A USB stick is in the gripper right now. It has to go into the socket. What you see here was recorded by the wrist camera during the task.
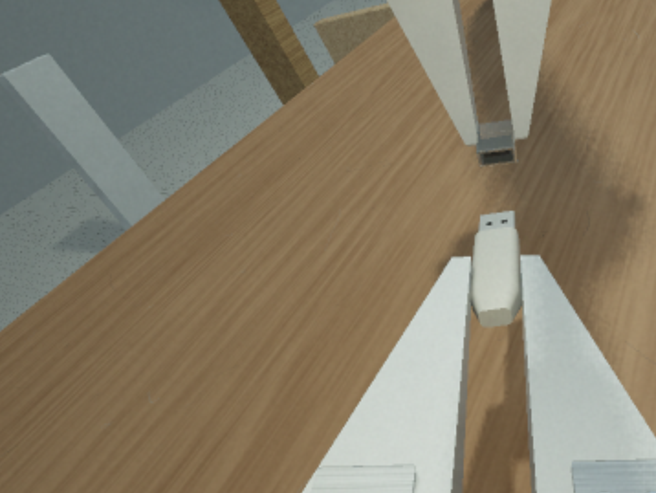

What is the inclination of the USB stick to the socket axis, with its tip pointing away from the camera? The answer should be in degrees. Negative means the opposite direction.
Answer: 1
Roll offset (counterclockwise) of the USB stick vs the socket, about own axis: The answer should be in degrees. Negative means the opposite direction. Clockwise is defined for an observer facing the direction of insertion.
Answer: 2
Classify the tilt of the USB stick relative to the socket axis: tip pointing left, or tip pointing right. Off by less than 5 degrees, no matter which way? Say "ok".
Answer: ok
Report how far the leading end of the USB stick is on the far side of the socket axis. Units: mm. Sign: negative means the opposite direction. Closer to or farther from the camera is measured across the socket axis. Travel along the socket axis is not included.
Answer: 8
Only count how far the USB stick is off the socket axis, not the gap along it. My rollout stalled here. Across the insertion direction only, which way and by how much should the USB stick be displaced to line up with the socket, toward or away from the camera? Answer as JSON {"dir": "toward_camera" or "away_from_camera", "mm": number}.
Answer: {"dir": "toward_camera", "mm": 8}
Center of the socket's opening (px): [496, 157]
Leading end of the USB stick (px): [498, 217]
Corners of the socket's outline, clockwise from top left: [480, 154], [511, 149], [513, 160], [482, 164]
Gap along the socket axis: 28 mm
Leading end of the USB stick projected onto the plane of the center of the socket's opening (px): [497, 174]
